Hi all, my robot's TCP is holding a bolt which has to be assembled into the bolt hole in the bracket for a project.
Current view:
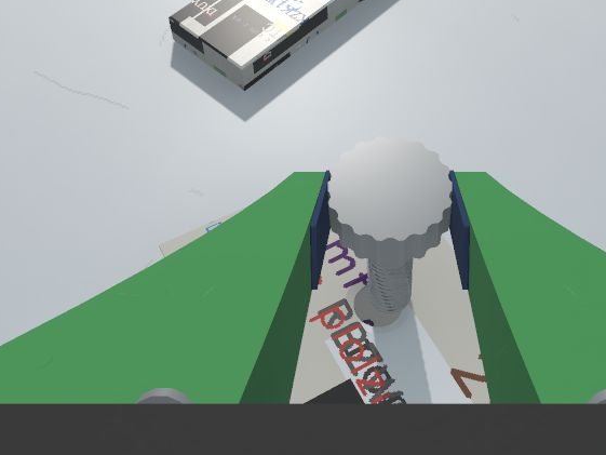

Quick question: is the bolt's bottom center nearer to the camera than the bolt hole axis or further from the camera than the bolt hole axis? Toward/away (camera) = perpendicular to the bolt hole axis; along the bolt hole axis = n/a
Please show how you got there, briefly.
Bottom at [389, 294], bolt hole at [378, 302]
Gap along the axis ≈ 1.3 mm
Pushed straight in, it lands at [389, 296]
Its miss has a component of 6.5 px further from the camera
Scale that way ≈ 3.98 px/mm
Offset = 6.5 / 3.98 = 1.6 mm
Answer: further
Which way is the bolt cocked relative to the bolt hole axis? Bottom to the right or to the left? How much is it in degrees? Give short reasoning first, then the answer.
Bottom at [389, 294]
30 mm back along its center line: [389, 222]
If it were straight, that would be at [395, 222]
The difference has a component of 6.1 px to the left
At about 5.03 px/mm, that's 6.1 / 5.03 = 1.2 mm
Its rear end leans asin(1.2 / 30) = 2° that way, so its bottom points to the right
Answer: right, 2°
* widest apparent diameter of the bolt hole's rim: 49 px
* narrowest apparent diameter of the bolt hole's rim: 44 px
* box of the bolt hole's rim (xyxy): [353, 280, 402, 325]
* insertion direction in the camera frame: [-0.04, 0.62, 0.78]
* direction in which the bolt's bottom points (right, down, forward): [0.00, 0.62, 0.79]
